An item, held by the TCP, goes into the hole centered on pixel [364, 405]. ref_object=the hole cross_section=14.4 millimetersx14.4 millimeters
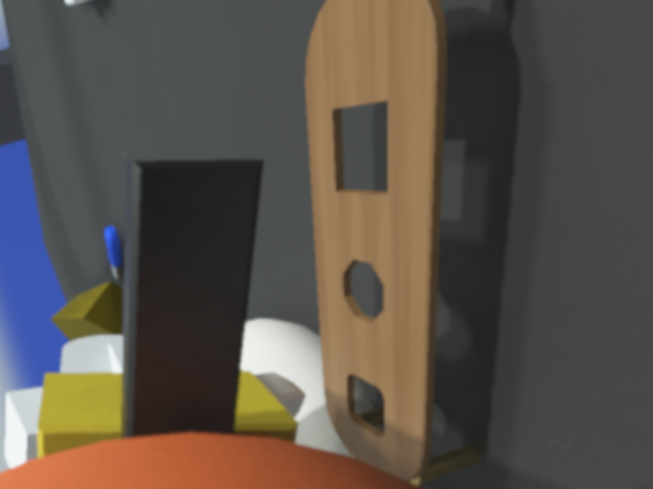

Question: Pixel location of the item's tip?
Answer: [294, 397]

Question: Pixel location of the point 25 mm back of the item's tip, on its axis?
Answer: [217, 411]

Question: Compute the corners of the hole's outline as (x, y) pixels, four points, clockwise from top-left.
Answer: [346, 370], [384, 390], [384, 441], [348, 417]

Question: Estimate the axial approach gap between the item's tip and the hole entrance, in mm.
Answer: 12.1

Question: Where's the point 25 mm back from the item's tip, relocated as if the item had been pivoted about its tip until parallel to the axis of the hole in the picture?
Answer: [209, 425]

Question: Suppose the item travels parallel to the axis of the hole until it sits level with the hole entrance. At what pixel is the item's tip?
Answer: [334, 383]

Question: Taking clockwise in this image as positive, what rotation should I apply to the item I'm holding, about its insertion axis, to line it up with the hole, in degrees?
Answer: -15.3°

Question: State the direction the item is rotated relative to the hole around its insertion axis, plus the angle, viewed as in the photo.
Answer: clockwise, 15.3°

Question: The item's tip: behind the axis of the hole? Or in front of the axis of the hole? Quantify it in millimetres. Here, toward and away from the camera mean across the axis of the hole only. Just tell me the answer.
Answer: 10.1 mm behind

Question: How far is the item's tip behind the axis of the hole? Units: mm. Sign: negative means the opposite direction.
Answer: 10.1

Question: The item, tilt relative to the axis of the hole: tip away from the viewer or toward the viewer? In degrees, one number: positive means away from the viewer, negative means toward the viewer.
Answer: 16.6

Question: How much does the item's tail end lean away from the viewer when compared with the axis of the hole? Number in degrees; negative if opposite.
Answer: -16.6

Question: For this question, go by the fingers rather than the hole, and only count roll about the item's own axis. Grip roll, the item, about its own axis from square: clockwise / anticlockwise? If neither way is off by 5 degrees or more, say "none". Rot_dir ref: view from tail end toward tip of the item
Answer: clockwise

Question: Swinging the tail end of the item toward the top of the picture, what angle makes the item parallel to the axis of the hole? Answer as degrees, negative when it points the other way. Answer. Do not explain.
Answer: -6.2

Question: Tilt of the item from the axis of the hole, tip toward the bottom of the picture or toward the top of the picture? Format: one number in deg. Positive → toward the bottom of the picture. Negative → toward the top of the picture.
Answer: 6.2
